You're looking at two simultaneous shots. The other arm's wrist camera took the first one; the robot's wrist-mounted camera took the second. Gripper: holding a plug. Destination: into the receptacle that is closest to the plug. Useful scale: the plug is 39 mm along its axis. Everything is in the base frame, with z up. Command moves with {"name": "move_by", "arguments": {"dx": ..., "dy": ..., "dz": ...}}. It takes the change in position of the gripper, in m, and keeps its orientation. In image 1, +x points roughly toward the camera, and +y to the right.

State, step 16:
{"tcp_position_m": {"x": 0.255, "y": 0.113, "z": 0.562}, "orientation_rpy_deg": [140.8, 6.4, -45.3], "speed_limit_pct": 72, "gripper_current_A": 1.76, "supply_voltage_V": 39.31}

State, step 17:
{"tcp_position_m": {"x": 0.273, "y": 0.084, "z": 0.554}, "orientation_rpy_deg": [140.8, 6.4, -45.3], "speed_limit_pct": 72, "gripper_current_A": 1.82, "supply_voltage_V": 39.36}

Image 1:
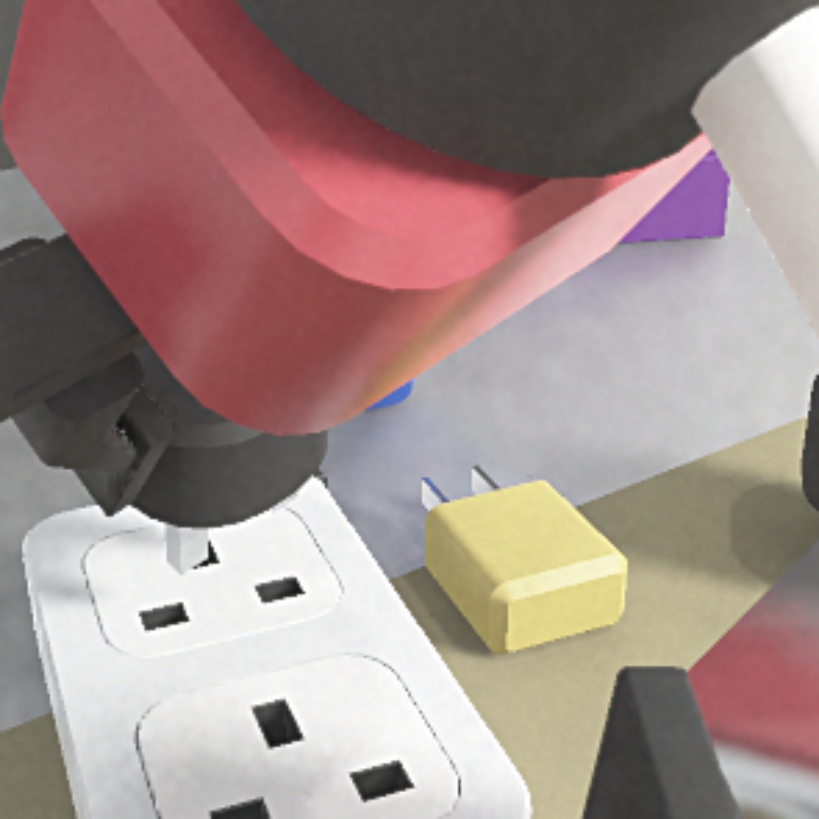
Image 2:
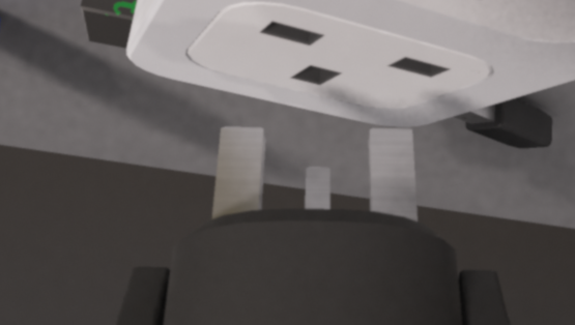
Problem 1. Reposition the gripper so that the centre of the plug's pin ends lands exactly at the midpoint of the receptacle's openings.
{"name": "move_by", "arguments": {"dx": 0.001, "dy": 0.001, "dz": -0.015}}
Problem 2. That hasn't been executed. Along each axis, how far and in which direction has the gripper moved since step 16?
{"x": 0.018, "y": -0.029, "z": -0.008}
